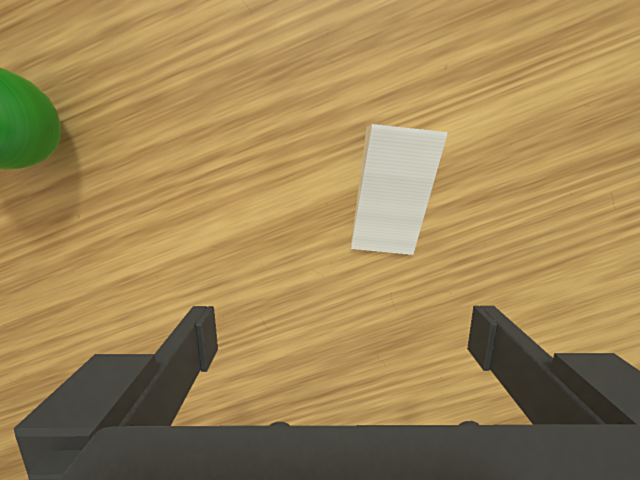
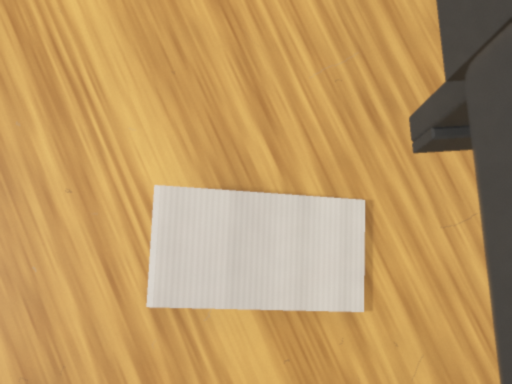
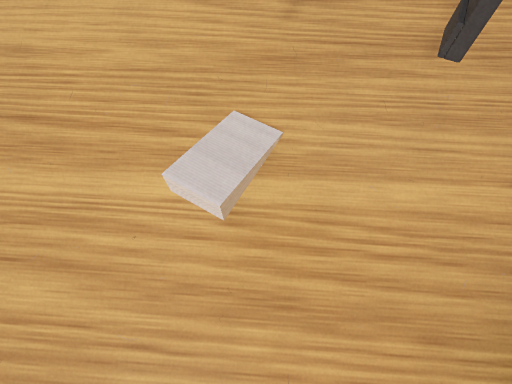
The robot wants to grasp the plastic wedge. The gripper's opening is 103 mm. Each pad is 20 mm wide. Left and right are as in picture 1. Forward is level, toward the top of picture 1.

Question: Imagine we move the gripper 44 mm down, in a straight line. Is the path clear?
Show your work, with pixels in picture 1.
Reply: Path of the gripper's tip: (343, 327) to (337, 284)
Height above the table: 82 mm to 39 mm
Nothing is in the way.
Answer: Yes.
